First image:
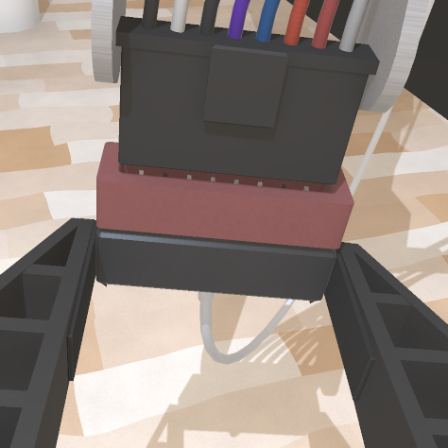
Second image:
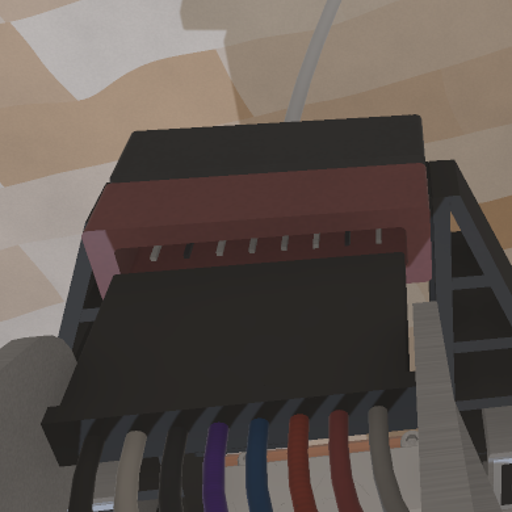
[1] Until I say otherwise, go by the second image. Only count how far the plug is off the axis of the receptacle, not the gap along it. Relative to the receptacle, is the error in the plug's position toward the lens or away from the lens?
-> Away from the lens
